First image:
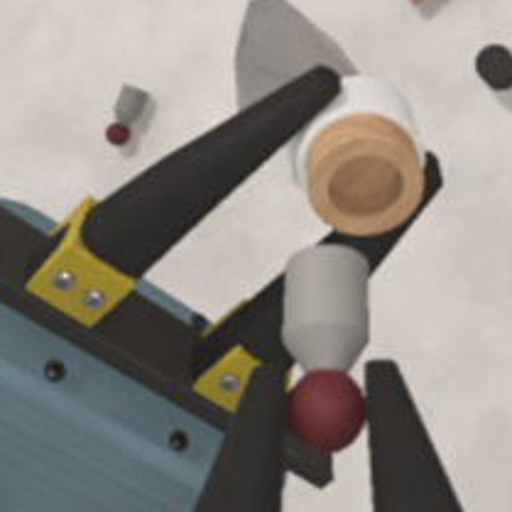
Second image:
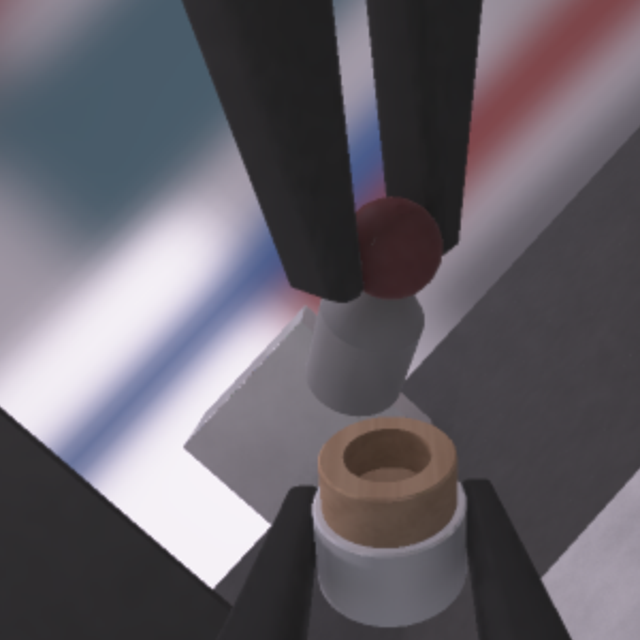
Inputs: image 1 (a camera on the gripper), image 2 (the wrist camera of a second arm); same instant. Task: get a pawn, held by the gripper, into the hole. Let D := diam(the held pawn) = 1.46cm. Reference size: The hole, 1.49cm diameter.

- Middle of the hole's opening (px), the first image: x=366, y=187
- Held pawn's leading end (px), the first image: x=327, y=263
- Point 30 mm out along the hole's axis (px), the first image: x=382, y=284
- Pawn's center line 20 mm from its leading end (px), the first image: x=326, y=373
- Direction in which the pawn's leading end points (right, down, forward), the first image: [-0.02, -0.78, 0.62]
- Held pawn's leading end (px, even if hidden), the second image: x=353, y=377
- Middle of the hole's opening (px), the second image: x=387, y=454
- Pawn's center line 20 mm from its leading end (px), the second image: x=381, y=282
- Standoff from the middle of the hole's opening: 19.5 mm
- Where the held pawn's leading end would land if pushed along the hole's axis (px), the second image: x=360, y=486
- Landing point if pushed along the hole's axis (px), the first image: x=321, y=202
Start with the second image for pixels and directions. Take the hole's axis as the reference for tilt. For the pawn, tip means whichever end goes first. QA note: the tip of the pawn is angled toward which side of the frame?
Left
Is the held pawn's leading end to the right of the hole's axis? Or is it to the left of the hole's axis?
Left
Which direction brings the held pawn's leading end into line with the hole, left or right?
Right
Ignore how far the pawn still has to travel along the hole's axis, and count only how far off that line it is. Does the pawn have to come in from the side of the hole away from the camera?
No
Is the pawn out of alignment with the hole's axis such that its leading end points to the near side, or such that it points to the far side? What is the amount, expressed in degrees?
Far side, 21°
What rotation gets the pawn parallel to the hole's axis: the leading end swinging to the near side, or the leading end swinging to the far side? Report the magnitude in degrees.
Near side, 21°
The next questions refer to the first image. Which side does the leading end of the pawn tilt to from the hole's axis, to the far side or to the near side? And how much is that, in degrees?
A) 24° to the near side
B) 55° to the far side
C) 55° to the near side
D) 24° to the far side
A
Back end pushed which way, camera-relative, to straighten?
Toward the camera.
